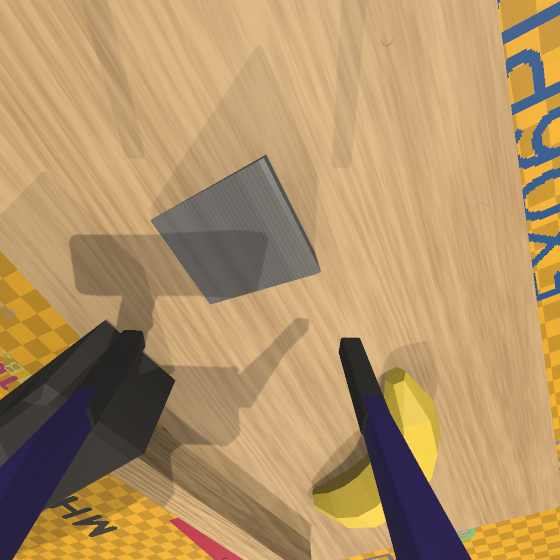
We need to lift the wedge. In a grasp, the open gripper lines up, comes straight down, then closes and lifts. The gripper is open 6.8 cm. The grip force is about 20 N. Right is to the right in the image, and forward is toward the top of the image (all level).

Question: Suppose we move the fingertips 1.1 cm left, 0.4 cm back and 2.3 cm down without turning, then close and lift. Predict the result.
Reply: The fingers miss it, and close on air.

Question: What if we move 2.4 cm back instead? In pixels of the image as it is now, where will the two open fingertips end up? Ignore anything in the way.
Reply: [157, 390] and [334, 396]

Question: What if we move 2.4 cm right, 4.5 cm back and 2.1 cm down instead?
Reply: [232, 389] and [374, 393]
